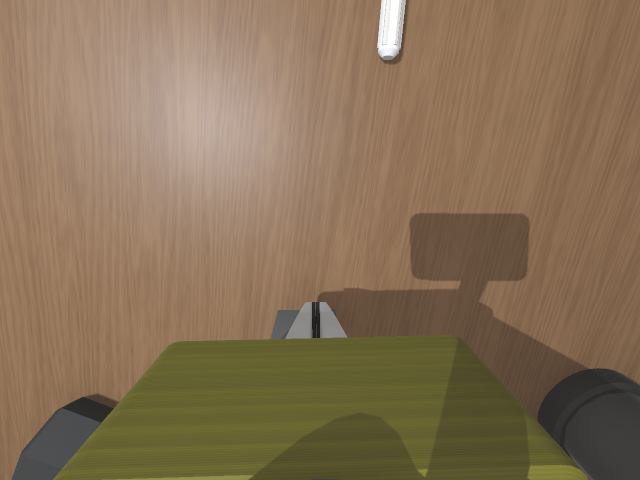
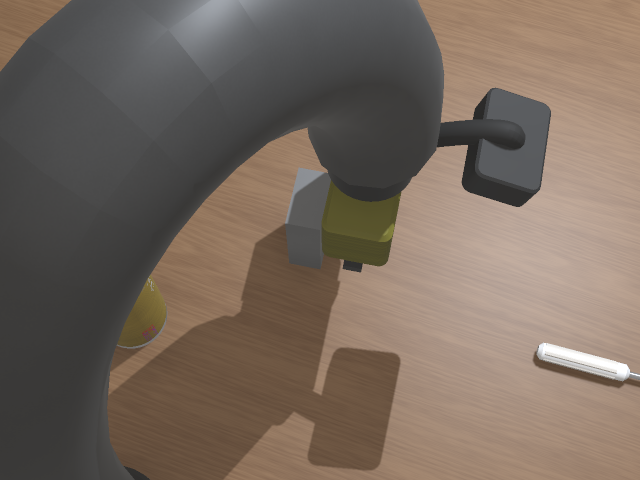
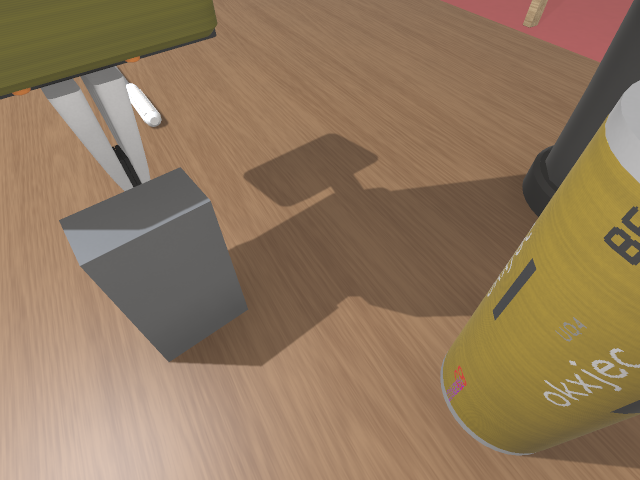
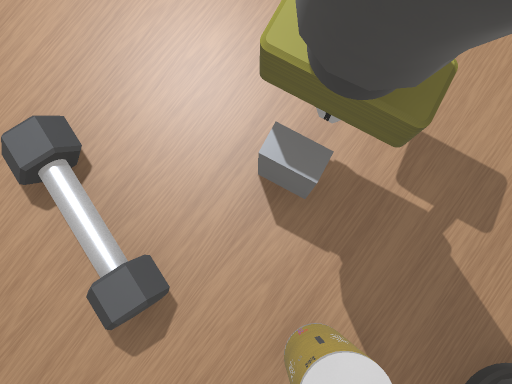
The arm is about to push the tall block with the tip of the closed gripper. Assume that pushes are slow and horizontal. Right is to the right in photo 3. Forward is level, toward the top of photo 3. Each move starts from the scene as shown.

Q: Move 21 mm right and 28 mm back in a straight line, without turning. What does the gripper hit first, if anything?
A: The tall block

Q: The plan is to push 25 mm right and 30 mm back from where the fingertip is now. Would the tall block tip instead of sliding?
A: Yes

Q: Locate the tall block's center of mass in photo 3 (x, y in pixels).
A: (174, 274)
